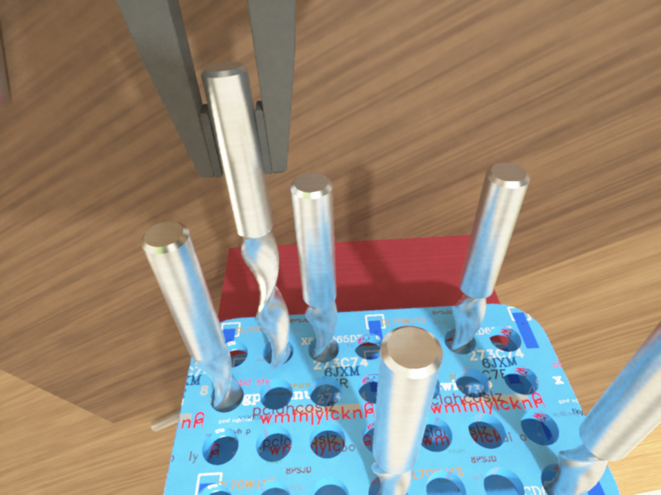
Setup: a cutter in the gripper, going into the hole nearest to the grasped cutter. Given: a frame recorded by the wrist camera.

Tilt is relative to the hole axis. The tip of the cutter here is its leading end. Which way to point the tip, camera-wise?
Away from the camera.
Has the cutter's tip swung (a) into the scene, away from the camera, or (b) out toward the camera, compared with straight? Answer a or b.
b
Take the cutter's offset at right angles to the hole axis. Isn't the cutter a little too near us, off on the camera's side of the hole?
Yes
